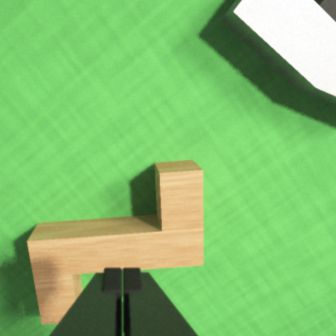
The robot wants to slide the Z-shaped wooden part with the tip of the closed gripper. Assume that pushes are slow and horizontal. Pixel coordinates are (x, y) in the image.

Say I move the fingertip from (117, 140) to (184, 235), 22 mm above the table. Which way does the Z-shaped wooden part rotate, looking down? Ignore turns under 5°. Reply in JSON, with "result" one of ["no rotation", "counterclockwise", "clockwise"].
{"result": "clockwise"}
